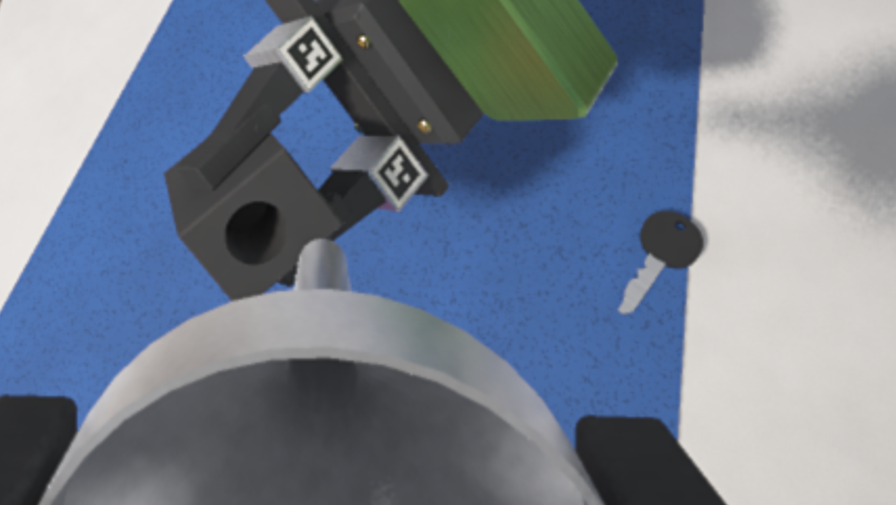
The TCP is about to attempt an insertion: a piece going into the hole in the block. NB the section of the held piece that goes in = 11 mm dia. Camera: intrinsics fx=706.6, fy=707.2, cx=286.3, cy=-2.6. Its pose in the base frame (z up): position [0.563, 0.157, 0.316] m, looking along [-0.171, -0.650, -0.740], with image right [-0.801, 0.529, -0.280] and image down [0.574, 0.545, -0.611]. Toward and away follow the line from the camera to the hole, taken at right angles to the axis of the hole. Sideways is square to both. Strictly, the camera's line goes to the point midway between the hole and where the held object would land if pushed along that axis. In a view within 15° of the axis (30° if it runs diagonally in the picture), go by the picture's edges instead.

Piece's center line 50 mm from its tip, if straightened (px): (442, 431)
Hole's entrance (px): (256, 233)
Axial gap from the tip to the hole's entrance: 60 mm

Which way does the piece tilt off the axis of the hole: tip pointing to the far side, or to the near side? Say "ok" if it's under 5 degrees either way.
Far side

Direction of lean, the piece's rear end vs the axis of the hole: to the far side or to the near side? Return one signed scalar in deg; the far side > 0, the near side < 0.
-9.0

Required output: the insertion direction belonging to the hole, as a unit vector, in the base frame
[0.00, -0.77, -0.64]
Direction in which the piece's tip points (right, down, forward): [0.05, -0.02, 1.00]

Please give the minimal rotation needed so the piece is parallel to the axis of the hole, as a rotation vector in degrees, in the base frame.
[-10, -8, 10]

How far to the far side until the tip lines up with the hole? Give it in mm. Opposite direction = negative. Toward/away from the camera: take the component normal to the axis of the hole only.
13

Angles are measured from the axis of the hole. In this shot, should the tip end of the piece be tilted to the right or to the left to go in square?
It should be tilted to the left.

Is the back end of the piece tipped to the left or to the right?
left

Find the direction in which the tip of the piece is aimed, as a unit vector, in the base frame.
[-0.22, -0.63, -0.74]

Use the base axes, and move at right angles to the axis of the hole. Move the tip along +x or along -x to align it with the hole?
+x
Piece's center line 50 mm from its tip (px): (321, 432)
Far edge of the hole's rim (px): (272, 259)
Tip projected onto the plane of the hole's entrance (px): (260, 174)
